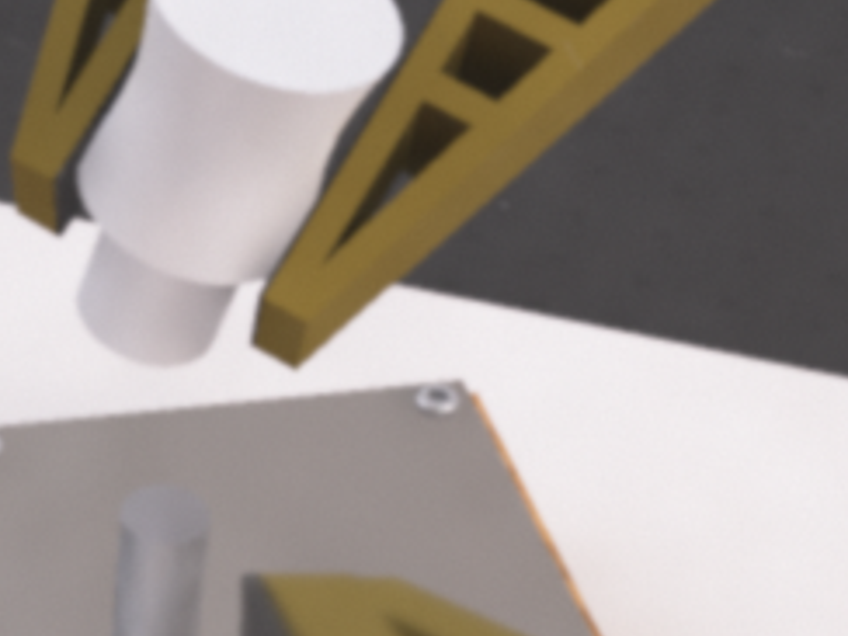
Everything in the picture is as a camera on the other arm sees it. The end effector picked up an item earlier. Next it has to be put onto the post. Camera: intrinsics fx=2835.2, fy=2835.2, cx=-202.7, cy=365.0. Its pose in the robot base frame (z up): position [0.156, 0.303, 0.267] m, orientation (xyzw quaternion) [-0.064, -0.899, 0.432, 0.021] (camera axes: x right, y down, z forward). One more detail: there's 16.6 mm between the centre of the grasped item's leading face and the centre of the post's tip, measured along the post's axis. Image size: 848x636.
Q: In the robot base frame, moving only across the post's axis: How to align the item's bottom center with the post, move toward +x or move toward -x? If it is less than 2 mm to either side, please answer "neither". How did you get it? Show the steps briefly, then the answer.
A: Move to the right ≈ 3.6 mm, along [-0.96, 0.28, 0.00]
Move further from the camera ≈ -11.7 mm, along [-0.28, -0.96, 0.00]
x: 3.6 × -0.96 + -11.7 × -0.28 = -0.2 mm
Answer: neither

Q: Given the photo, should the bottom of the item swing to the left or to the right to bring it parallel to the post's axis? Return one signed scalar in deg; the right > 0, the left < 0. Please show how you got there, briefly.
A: Bottom at (145, 314)
30 mm back along its center line: (235, 100)
If it were straight, that would be at (164, 66)
The difference has a component of 73.6 px to the right
At about 10.6 px/mm, that's 73.6 / 10.6 = 6.9 mm
Its top leans asin(6.9 / 30) = 13° that way, so its bottom points to the left
Answer: +13

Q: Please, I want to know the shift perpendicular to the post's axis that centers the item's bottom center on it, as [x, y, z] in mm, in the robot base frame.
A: [-0.2, 12.2, 0.0]

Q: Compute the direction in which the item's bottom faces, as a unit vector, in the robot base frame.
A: [0.19, -0.17, -0.97]

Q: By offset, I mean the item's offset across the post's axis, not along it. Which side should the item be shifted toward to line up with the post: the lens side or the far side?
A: the lens side

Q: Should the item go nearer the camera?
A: Yes

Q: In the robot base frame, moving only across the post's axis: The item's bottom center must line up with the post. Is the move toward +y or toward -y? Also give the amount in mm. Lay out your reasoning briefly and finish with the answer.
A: Move to the right ≈ 3.6 mm, along [-0.96, 0.28, 0.00]
Move further from the camera ≈ -11.7 mm, along [-0.28, -0.96, 0.00]
y: 3.6 × 0.28 + -11.7 × -0.96 = 12.2 mm
Answer: 12.2 mm +y

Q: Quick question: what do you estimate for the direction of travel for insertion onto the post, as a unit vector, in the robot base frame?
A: [0.00, 0.00, -1.00]

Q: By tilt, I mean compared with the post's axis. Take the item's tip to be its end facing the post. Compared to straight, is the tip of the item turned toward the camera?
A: No

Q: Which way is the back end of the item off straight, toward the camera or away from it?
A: Toward the camera, by 7°.
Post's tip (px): (165, 514)
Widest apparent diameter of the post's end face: 90 px
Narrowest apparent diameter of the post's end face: 59 px
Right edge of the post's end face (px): (210, 518)
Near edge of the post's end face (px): (163, 544)
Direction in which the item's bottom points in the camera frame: [-0.19, 0.66, 0.72]
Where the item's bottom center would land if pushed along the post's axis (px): (136, 438)
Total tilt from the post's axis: 15°
